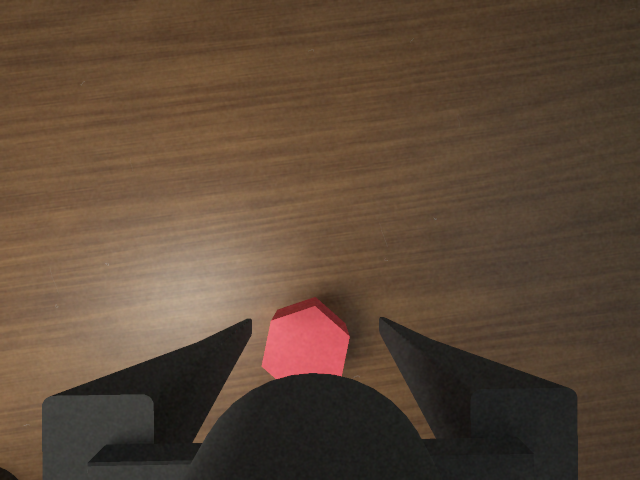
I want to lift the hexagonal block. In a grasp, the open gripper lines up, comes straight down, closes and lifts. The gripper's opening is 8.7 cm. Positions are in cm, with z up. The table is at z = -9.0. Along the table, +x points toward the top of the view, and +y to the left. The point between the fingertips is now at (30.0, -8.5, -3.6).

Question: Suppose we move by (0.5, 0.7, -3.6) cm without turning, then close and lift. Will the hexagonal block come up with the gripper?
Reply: No.

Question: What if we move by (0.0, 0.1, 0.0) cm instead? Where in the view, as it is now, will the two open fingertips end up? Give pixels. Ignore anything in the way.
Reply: (250, 326) and (377, 324)

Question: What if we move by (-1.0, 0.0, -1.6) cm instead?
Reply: (257, 332) and (373, 330)
